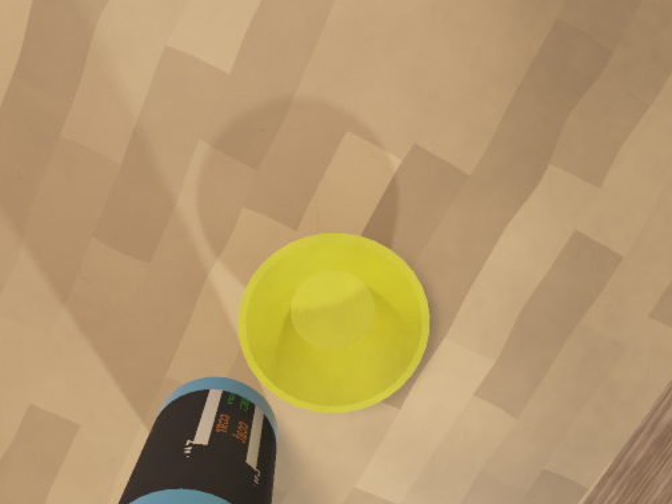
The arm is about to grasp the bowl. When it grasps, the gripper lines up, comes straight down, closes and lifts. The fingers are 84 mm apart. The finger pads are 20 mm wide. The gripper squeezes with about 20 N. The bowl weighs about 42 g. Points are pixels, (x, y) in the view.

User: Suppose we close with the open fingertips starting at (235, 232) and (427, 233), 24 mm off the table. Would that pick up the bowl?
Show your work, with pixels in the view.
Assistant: Way in: clear.
The fingers overlap it by 3 mm from their tips.
They meet a corner or a slope.
That's too steep for friction to hold.
Answer: No
